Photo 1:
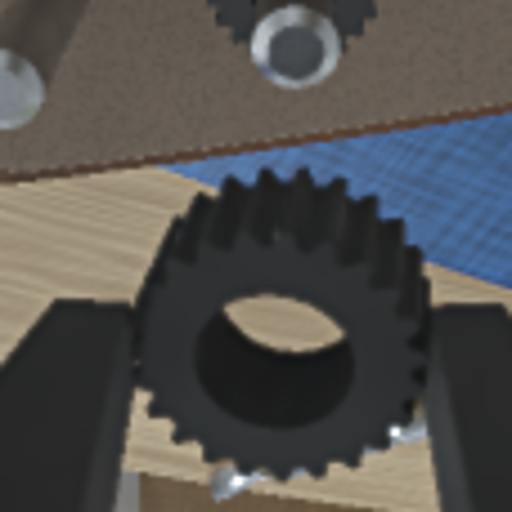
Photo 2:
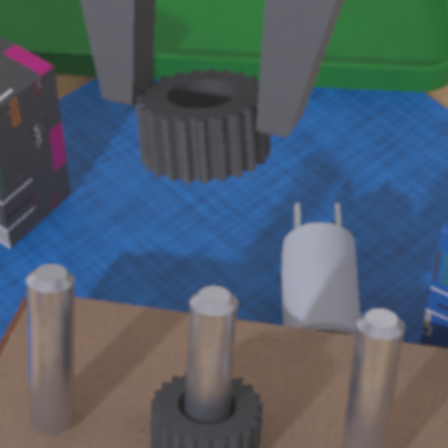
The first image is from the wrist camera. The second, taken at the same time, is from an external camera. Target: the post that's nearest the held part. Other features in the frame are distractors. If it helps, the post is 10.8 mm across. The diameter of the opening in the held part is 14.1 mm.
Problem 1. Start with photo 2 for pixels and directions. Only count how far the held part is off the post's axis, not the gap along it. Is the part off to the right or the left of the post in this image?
The left
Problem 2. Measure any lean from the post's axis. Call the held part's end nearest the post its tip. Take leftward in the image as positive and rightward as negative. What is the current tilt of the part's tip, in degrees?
-6.7°
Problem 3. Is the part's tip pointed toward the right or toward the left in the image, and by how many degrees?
Toward the right, 6.7°
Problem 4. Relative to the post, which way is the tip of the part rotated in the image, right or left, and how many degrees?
Right, 6.7 degrees
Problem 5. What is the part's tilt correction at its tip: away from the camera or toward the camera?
The tip needs 2.0° away from the camera.
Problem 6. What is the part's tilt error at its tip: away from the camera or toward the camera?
The tip is off by 2.0° toward the camera.
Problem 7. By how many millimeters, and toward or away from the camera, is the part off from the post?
9.1 mm toward the camera.
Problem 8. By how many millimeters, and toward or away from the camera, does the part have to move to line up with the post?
9.1 mm away from the camera.
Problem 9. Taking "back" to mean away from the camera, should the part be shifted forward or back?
back
